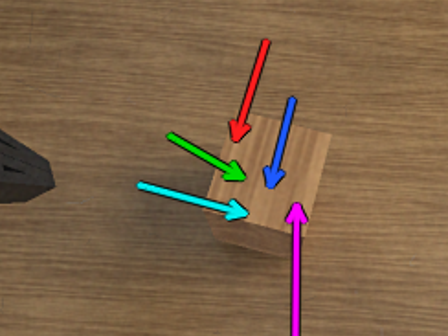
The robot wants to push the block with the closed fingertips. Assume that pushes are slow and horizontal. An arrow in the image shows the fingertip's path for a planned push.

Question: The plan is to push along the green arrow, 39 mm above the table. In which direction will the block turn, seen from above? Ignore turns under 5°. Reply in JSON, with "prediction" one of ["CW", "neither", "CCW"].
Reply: {"prediction": "neither"}
